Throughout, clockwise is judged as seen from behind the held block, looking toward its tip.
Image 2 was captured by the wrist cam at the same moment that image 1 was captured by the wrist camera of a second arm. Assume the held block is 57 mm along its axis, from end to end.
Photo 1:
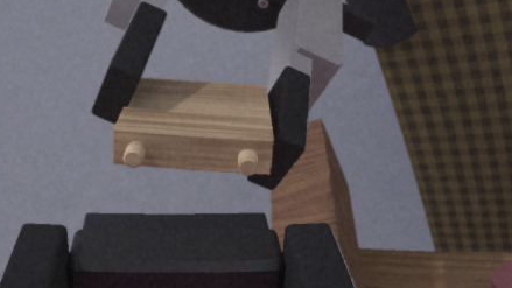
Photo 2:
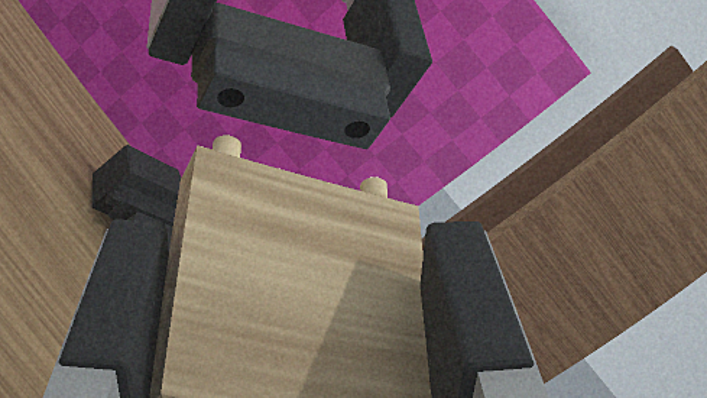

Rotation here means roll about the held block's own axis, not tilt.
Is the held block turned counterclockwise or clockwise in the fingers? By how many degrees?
Clockwise, 22°
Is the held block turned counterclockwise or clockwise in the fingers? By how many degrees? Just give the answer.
Clockwise, 22°
